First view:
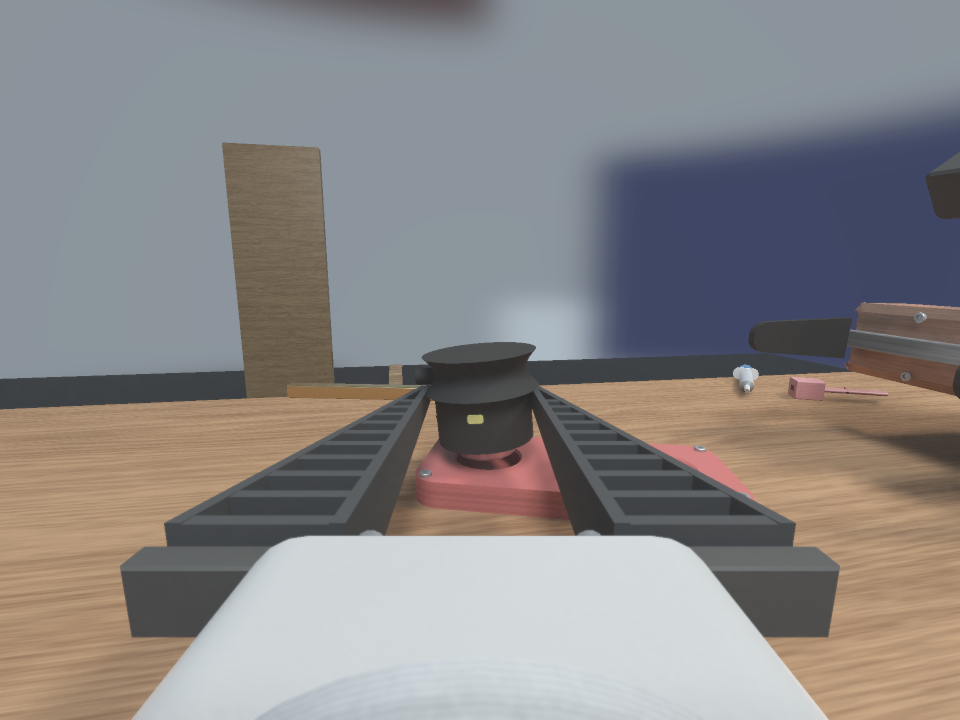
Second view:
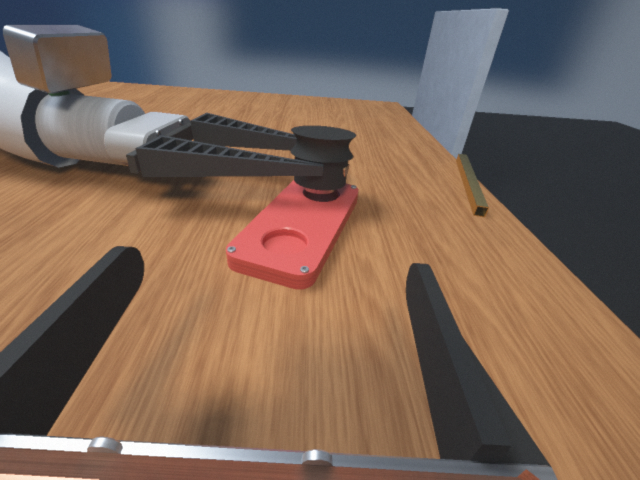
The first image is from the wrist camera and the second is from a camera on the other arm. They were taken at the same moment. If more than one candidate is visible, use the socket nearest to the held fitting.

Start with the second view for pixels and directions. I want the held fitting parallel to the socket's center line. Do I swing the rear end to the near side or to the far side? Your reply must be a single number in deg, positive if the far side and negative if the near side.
-5
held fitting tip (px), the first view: [487, 449]
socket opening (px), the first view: [488, 455]
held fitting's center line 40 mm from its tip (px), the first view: [479, 362]
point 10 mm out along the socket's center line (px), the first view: [488, 434]
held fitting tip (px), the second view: [319, 188]
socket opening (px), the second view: [321, 193]
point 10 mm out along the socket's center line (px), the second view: [322, 182]
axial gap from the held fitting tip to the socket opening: 3.9 mm
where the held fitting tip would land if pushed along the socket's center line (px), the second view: [318, 192]
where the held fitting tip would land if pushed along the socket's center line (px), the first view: [487, 457]
